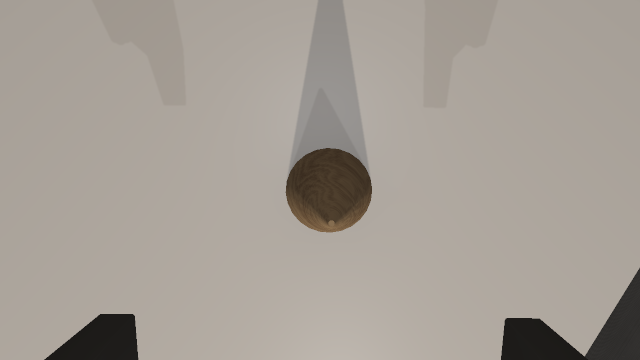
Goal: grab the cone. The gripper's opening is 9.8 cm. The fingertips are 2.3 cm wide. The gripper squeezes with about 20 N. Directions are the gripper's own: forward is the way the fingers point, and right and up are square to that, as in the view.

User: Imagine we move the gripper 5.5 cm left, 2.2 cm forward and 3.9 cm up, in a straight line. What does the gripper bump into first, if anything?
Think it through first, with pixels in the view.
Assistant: Path of the gripper's tip: (319, 355) to (141, 193)
Height above the table: 8.8 cm to 6.7 cm
Nothing is in the way.
Answer: Nothing
